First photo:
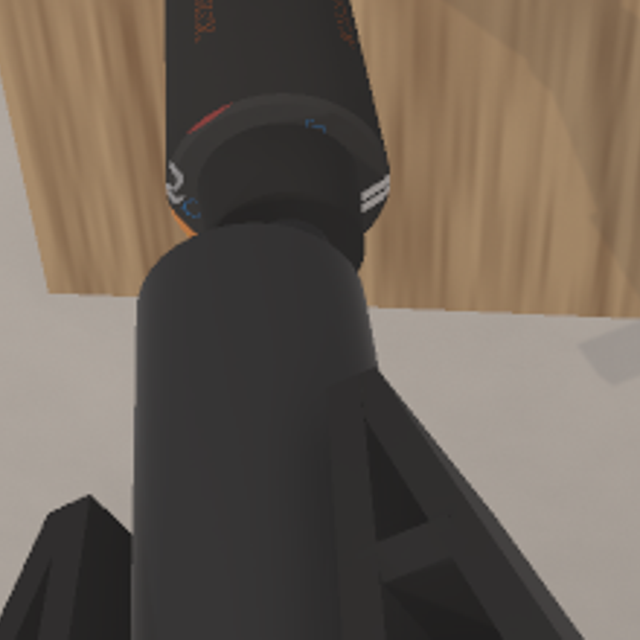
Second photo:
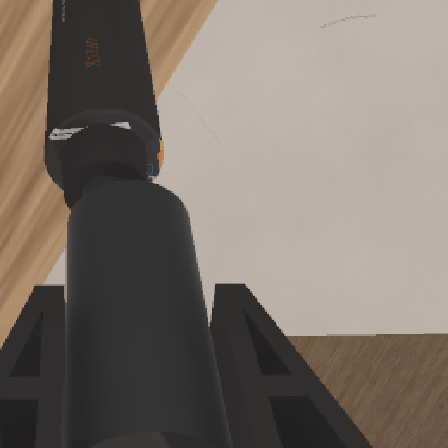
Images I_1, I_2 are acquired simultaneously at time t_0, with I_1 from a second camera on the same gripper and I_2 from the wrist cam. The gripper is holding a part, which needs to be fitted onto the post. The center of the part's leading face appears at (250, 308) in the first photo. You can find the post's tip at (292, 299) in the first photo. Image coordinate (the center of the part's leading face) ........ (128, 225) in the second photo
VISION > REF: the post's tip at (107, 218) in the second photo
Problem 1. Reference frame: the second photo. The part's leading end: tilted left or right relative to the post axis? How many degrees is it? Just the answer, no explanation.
0.0°
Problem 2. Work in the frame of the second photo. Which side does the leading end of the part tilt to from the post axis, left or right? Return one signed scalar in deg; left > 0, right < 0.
0.0
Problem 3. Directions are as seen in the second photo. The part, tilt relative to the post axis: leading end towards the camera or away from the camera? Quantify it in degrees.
0.0°
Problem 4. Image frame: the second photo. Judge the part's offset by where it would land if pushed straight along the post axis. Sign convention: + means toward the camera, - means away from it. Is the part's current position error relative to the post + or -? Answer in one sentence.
The error is -.
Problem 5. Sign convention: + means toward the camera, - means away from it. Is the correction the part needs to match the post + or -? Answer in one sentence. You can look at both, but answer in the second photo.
The correction is +.
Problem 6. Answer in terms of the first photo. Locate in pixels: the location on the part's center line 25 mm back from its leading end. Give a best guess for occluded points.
(273, 585)
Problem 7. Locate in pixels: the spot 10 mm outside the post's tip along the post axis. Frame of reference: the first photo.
(303, 395)
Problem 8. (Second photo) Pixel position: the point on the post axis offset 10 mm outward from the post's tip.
(109, 270)
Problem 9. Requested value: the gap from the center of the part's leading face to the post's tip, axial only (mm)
0.2 mm
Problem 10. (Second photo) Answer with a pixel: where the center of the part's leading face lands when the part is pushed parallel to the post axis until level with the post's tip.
(128, 224)
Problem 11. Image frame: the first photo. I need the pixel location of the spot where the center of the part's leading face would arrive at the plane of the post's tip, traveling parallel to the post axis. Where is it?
(250, 307)
